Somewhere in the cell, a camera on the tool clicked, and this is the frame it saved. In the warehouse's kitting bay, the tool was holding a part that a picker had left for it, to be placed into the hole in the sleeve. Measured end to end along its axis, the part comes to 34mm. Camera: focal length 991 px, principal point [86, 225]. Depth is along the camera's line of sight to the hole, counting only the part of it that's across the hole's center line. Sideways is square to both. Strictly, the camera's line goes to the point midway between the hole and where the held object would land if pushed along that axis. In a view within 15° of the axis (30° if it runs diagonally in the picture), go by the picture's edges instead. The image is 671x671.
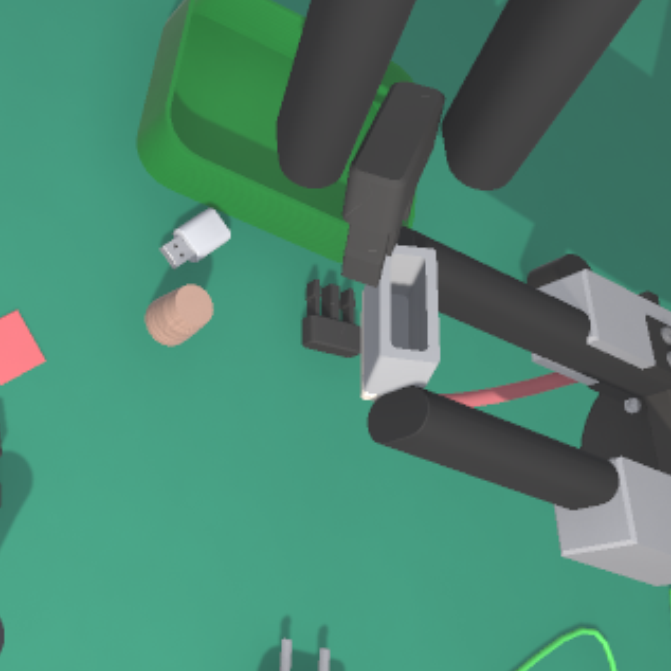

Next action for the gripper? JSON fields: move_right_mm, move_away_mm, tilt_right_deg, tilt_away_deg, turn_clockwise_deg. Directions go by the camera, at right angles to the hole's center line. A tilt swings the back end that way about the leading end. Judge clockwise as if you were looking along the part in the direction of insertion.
{"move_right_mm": 11.3, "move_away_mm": 6.7, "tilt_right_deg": 6, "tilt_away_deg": -6, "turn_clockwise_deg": -19}
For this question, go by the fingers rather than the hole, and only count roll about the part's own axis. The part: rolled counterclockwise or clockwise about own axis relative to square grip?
Clockwise
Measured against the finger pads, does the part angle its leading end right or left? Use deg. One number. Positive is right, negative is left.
4
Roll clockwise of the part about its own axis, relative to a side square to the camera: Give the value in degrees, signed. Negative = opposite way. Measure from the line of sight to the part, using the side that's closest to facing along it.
10
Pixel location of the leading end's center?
[376, 244]
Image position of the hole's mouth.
[408, 300]
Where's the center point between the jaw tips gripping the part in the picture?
[393, 146]
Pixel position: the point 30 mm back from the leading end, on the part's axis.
[396, 143]
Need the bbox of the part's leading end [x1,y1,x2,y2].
[340, 203, 410, 288]
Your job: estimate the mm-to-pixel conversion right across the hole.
4.4
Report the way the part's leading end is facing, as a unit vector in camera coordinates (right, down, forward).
[0.09, 0.66, 0.74]
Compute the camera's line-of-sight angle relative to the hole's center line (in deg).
33°
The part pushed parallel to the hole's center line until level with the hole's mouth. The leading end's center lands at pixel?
[354, 304]
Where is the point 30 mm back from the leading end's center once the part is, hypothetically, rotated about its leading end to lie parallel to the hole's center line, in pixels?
[406, 159]
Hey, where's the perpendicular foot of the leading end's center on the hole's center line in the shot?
[436, 239]
